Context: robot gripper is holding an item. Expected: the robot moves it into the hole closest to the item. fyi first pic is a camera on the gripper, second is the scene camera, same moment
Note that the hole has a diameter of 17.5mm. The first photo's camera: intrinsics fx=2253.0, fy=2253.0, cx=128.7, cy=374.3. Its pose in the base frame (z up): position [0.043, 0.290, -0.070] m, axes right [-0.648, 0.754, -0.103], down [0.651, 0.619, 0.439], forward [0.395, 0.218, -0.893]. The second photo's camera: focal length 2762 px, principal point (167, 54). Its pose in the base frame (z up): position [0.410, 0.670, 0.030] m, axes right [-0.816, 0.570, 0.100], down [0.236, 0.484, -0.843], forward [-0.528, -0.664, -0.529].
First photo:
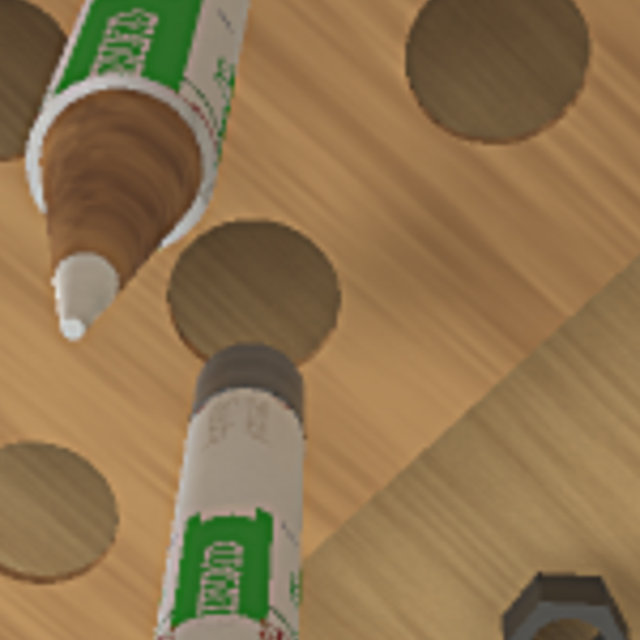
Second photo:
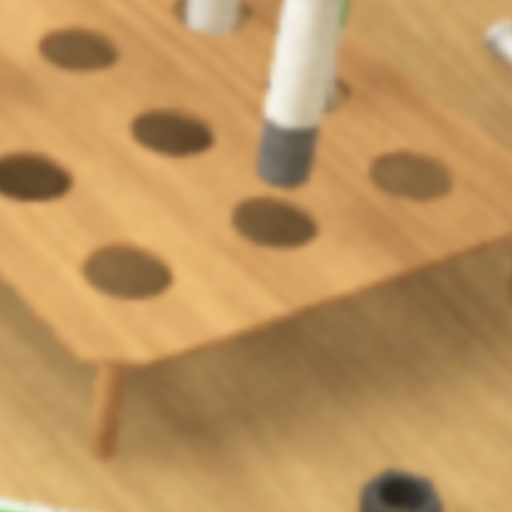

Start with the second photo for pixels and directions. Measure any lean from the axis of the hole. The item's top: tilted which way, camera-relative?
Away from the camera.

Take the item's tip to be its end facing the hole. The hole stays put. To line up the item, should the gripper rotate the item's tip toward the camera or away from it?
Rotate the tip 6° away from the camera.

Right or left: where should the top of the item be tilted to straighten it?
left

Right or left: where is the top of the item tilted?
right

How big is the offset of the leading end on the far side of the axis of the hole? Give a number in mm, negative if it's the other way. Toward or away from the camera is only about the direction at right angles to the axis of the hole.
-3.8

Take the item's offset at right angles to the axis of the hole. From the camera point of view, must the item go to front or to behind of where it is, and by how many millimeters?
To behind, 3.8 mm
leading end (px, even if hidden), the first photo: (250, 391)
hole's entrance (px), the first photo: (253, 299)
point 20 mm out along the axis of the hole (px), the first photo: (242, 388)
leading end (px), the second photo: (281, 177)
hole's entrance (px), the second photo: (275, 221)
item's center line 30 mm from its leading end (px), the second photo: (308, 36)
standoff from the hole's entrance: 13.0 mm
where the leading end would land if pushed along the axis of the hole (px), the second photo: (273, 233)
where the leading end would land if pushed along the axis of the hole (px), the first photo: (257, 333)
